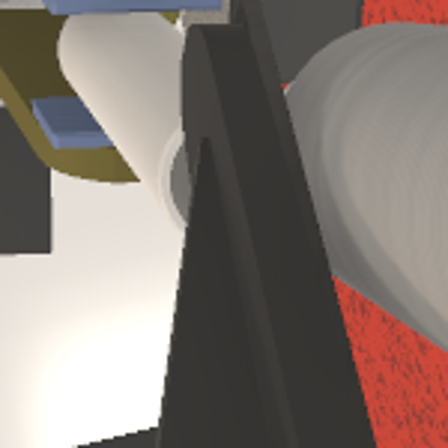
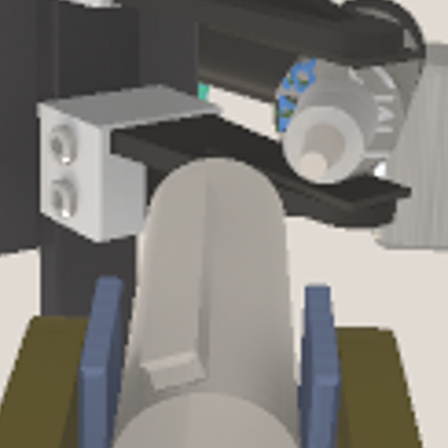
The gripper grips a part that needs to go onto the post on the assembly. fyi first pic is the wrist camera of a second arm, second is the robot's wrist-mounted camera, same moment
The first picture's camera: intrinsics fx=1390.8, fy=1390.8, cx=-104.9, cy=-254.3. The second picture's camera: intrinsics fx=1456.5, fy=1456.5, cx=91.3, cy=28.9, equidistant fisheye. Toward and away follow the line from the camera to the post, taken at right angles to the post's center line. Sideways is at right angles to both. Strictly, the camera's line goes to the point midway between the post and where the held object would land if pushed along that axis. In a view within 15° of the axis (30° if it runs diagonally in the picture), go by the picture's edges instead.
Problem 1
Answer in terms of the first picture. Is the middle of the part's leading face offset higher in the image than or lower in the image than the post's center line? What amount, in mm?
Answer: Lower, 6.3 mm
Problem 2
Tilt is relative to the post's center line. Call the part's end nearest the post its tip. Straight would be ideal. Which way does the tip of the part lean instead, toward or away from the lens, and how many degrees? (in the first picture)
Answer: Away from the lens, 8°
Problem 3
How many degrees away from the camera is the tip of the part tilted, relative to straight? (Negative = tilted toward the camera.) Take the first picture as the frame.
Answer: 8°
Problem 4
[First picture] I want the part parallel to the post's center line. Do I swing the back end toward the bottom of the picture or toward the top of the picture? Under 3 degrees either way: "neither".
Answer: Down
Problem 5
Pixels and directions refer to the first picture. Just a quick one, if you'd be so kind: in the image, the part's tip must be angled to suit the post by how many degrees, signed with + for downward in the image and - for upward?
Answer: -8°
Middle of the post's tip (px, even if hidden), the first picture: (300, 121)
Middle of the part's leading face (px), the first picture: (233, 178)
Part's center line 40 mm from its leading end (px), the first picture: (123, 58)
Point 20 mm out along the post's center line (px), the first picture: (233, 97)
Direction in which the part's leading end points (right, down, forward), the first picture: [0.07, 0.03, -1.00]
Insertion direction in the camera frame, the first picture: [0.01, -0.16, -0.99]
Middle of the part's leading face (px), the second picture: (216, 221)
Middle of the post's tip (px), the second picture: (312, 165)
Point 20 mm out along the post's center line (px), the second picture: (282, 225)
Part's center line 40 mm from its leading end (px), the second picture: (206, 439)
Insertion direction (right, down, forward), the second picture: [0.29, -0.19, 0.94]
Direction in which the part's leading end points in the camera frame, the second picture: [0.09, -0.27, 0.96]
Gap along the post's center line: 18.5 mm
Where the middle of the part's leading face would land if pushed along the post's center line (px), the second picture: (251, 166)
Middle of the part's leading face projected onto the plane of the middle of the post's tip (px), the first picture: (296, 216)
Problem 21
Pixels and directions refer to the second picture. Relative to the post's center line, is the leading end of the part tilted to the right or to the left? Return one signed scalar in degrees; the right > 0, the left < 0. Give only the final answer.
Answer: -12
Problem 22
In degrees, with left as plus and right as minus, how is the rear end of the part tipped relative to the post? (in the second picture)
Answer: -12°
